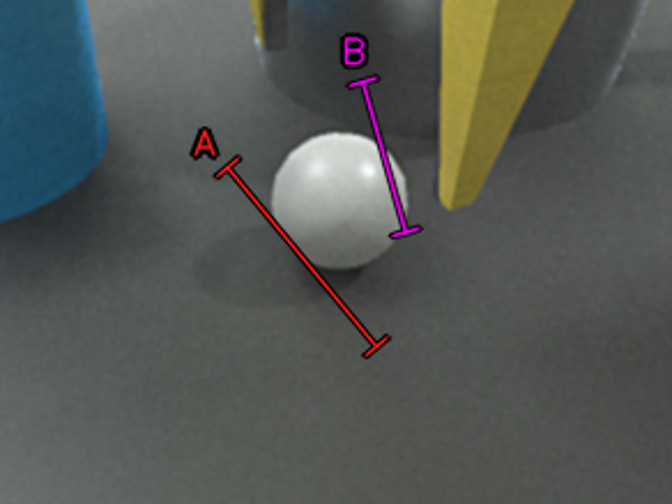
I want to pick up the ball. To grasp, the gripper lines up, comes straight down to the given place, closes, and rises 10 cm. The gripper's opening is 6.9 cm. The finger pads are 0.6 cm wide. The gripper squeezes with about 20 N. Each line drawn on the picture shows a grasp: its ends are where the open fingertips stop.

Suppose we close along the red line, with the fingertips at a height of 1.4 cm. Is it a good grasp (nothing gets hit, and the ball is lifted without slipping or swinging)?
No
